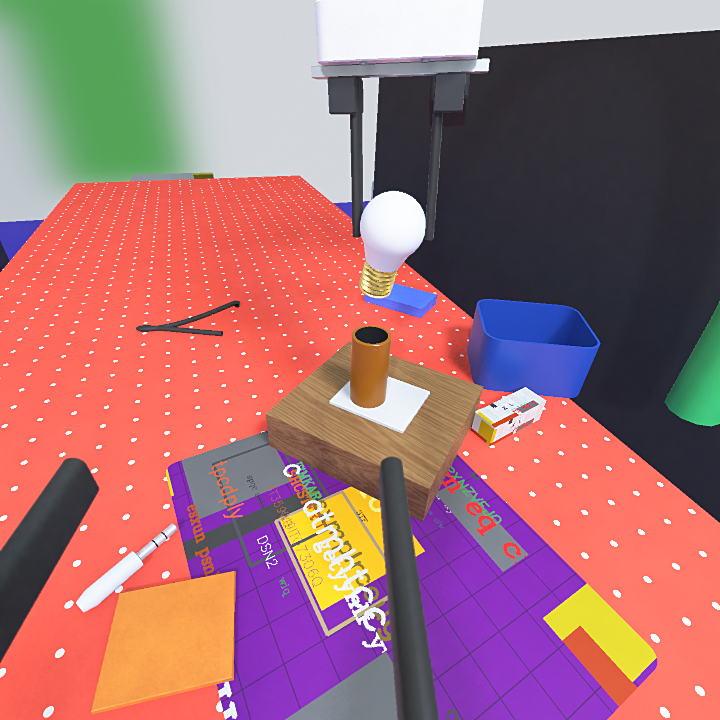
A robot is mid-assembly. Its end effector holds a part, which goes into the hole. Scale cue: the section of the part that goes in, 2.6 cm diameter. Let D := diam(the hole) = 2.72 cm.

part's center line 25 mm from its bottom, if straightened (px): (376, 257)
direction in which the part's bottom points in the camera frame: [-0.20, 0.65, 0.73]
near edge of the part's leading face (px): (373, 298)

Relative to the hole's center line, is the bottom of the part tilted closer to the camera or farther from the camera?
farther

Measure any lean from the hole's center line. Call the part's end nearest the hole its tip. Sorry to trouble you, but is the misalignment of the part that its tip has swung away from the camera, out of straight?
Yes

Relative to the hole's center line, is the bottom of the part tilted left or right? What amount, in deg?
10.2° left

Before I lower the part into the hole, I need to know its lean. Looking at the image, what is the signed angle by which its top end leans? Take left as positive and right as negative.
-10.2°
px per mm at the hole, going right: 1.2
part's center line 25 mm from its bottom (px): (382, 262)
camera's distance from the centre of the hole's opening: 33.7 cm
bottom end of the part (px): (374, 288)

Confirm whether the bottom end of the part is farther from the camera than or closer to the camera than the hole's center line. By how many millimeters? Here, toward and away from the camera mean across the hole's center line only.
6.2 mm farther

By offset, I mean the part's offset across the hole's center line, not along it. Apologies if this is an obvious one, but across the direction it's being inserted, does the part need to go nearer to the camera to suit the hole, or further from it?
nearer
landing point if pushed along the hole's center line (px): (372, 331)
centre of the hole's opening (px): (371, 334)
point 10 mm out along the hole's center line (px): (372, 324)
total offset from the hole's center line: 6.2 mm
